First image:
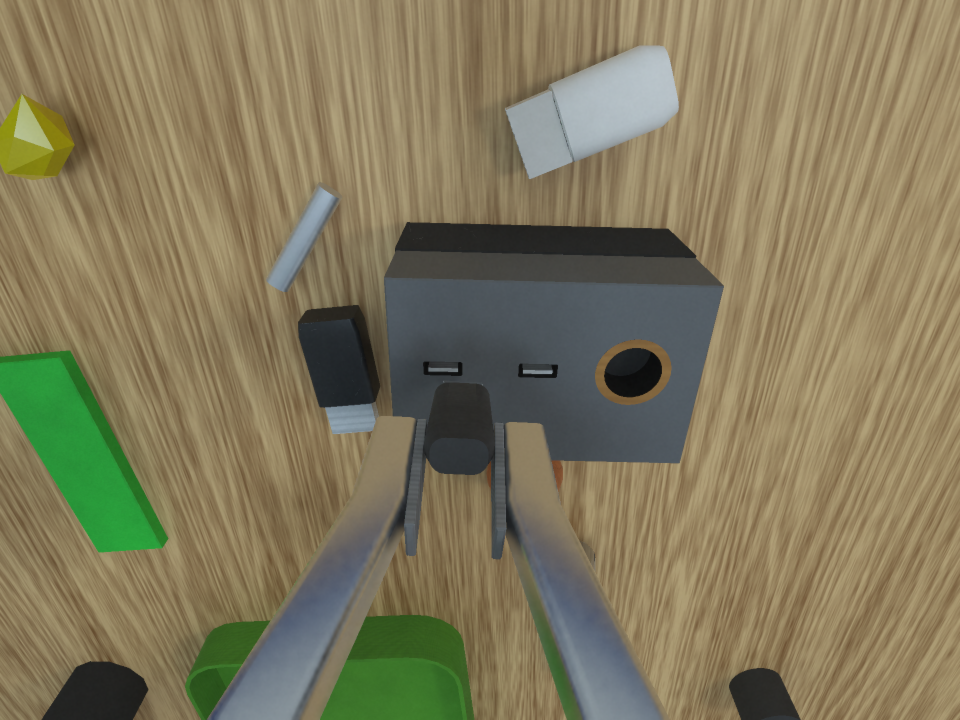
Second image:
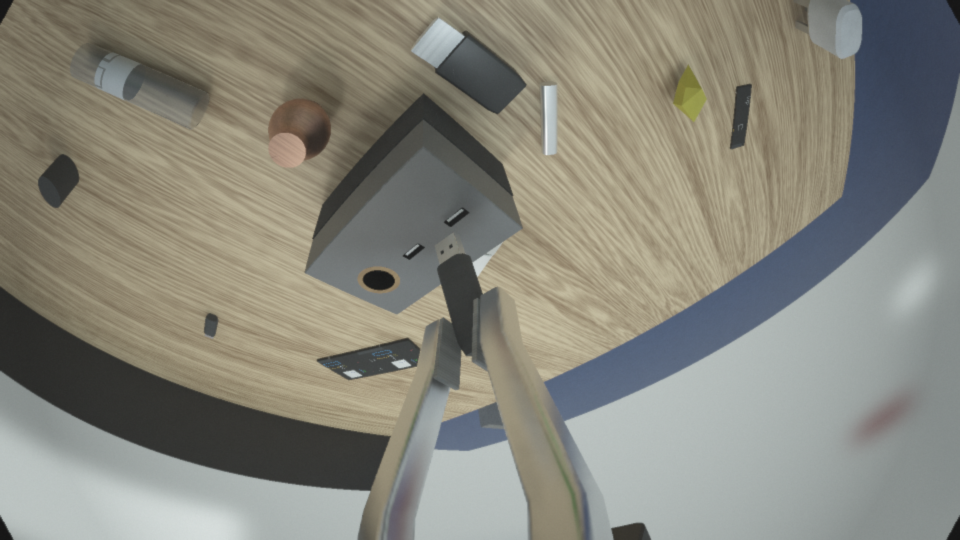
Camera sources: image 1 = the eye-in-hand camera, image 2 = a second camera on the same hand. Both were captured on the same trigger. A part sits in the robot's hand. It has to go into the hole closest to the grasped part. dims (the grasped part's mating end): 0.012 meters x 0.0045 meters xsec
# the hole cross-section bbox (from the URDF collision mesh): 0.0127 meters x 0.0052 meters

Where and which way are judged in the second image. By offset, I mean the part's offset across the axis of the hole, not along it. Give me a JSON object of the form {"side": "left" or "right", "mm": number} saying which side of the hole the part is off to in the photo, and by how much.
{"side": "left", "mm": 5.6}

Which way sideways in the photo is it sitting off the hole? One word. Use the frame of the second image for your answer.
left

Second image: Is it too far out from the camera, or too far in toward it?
Too far out from the camera, 3.7 mm.

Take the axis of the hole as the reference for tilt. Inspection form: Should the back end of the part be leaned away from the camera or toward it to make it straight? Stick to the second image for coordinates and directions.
The back end should be leaned 13° toward the camera.

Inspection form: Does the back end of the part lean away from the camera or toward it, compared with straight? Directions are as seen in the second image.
The back end leans 13° away from the camera.

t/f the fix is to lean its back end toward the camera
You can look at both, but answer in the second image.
true

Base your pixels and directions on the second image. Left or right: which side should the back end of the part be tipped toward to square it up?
Left

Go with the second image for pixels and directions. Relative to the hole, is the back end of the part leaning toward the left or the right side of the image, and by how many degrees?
Toward the right side, 9 degrees

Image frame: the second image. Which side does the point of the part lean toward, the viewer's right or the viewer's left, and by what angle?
The viewer's left, 9°
